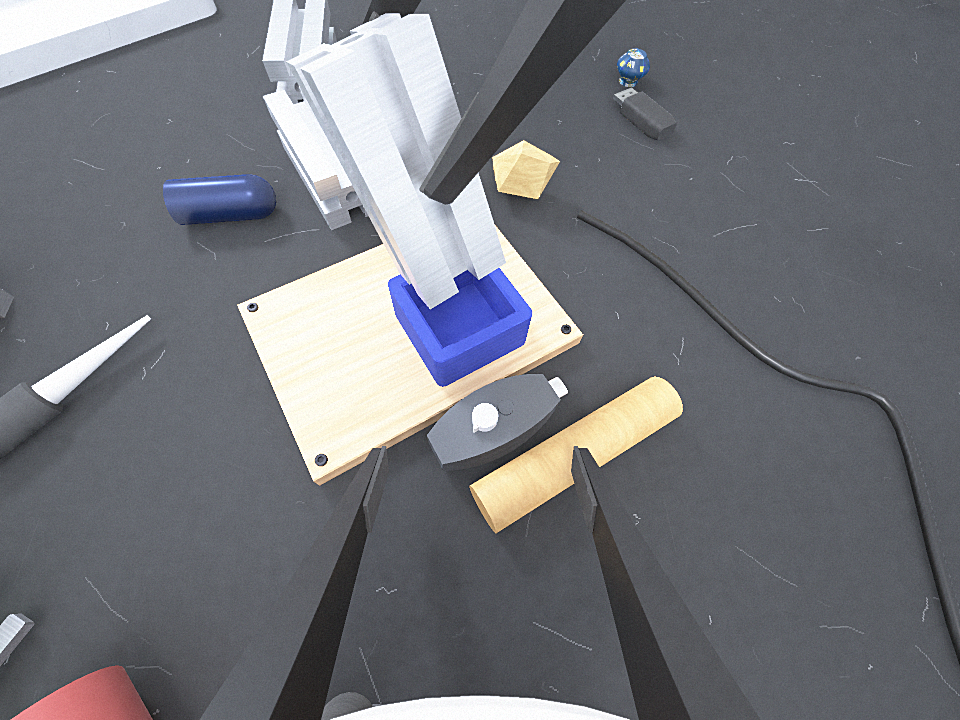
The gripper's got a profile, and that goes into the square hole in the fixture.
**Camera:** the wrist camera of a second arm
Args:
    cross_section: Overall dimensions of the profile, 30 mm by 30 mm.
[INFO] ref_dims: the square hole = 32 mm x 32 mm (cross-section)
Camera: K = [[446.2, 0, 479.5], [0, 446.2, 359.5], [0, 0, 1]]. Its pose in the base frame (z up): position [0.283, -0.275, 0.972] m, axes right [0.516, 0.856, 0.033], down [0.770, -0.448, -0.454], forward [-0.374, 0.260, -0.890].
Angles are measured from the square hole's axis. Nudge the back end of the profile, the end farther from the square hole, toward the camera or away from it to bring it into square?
Toward the camera
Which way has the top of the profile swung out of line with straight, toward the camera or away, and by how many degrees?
Away from the camera, 17°
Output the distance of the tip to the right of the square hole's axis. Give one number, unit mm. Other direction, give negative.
-3.3
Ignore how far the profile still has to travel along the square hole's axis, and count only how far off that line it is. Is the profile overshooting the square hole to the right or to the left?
left
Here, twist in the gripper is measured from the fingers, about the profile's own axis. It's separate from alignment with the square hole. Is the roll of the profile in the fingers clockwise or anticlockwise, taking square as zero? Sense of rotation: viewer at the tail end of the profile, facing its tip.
clockwise
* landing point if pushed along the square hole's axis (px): [450, 296]
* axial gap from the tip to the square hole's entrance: 17.4 mm
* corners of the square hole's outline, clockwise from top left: [403, 284], [473, 253], [516, 309], [443, 346]
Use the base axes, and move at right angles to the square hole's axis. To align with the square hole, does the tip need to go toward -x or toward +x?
+x
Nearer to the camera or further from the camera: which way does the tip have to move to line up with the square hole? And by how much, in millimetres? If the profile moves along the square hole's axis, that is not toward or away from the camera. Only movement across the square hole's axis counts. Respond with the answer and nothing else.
nearer, 0.5 mm
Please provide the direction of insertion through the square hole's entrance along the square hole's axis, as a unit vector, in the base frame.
[0.00, 0.00, -1.00]
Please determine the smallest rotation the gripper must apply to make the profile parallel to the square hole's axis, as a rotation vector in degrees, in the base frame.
[-8, 23, 0]
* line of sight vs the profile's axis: 57°
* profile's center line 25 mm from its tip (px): [422, 204]
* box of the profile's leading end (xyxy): [398, 232, 506, 309]
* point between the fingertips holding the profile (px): [384, 153]
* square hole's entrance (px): [459, 297]
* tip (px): [449, 267]
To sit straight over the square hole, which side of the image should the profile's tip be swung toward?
Left
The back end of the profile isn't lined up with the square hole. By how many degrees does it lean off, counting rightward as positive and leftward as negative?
-18°
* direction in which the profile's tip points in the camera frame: [0.29, 0.65, 0.70]
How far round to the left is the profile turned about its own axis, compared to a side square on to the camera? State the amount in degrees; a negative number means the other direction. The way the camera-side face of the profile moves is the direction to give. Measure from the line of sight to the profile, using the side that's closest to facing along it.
-13
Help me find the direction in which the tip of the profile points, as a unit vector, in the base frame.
[0.39, 0.14, -0.91]
